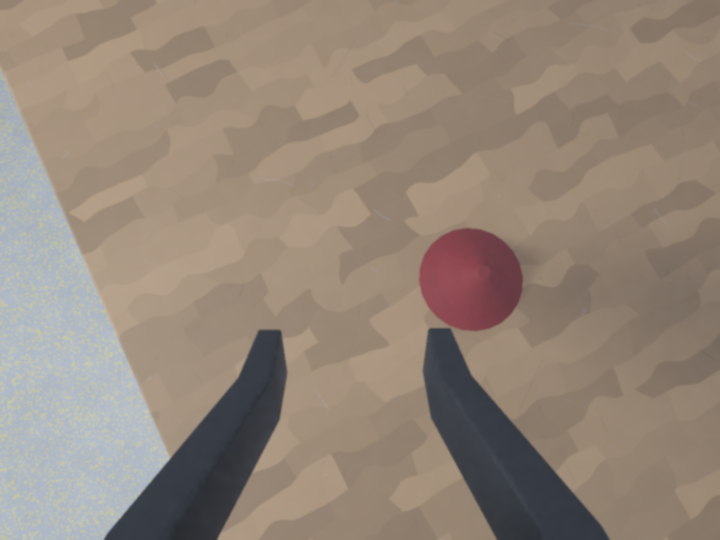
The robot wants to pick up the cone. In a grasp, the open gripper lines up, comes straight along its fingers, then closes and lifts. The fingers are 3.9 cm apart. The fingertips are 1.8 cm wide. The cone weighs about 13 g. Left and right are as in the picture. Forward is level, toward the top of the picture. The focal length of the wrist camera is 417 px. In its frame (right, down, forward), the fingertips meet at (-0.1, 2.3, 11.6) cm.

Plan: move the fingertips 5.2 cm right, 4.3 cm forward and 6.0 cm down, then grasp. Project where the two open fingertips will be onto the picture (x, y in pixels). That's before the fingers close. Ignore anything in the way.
(429, 248) and (518, 248)

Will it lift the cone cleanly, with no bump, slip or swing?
No

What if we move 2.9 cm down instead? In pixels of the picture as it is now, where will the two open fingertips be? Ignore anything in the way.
(298, 350) and (411, 348)

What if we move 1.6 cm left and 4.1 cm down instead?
(260, 349) and (364, 348)
